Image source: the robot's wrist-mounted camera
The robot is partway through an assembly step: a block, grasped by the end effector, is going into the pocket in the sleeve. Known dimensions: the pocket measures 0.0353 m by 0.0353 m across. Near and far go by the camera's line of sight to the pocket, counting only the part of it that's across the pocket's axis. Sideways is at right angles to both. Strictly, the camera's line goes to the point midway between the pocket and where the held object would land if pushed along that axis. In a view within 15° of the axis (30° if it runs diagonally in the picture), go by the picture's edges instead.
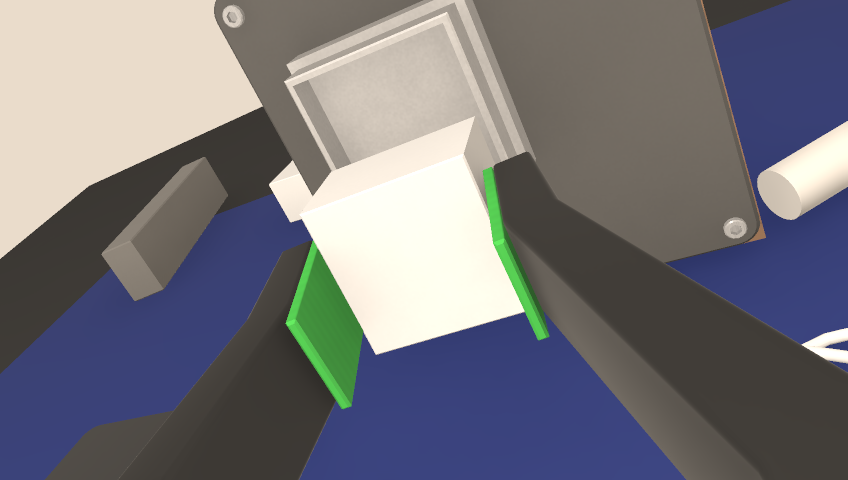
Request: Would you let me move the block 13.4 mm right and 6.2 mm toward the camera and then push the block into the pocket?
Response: Not yet. That move goes the wrong way. Swing the block's rear end 5° away from the camera, pivoting on its leading end. Shift the block 13.4 mm left and 6.2 mm toward the camera. Then guide it straight in.
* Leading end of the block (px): [433, 213]
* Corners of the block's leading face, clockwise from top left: [331, 171], [475, 115], [533, 254], [396, 297]
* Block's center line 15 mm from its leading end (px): [421, 246]
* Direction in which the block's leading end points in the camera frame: [0.15, -0.44, 0.88]

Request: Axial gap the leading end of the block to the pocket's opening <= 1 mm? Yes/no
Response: No
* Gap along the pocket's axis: 13.4 mm
